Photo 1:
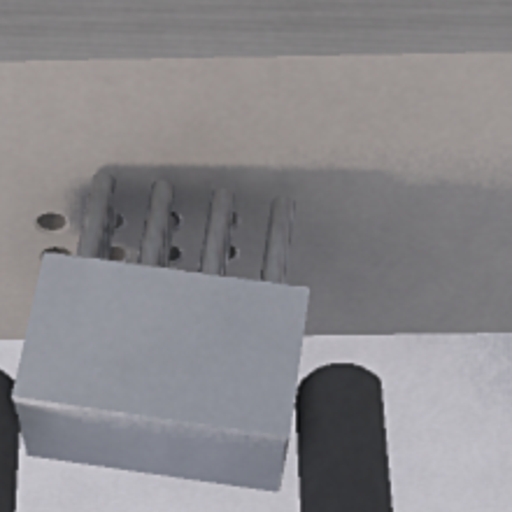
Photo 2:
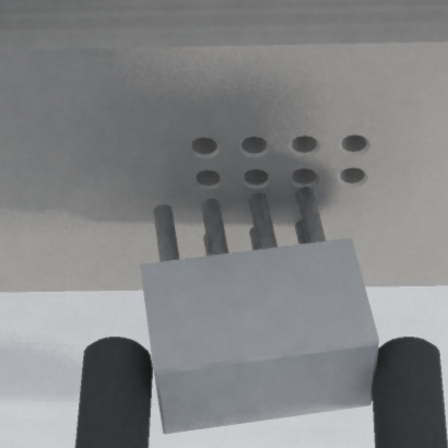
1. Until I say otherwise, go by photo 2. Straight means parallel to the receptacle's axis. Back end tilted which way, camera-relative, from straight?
Toward the camera.
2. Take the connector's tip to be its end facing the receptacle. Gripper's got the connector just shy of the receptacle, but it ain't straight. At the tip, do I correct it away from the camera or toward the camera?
Toward
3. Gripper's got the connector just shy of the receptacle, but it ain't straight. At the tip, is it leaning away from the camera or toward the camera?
Away
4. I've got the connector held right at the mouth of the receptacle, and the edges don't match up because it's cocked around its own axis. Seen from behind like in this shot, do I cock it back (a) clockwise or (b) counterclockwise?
b
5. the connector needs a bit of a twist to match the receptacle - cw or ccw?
ccw
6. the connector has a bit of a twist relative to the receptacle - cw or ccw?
cw
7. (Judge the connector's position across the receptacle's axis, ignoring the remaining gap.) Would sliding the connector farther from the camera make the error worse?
Yes
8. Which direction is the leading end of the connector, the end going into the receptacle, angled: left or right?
left
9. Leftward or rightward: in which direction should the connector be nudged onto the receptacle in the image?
Rightward
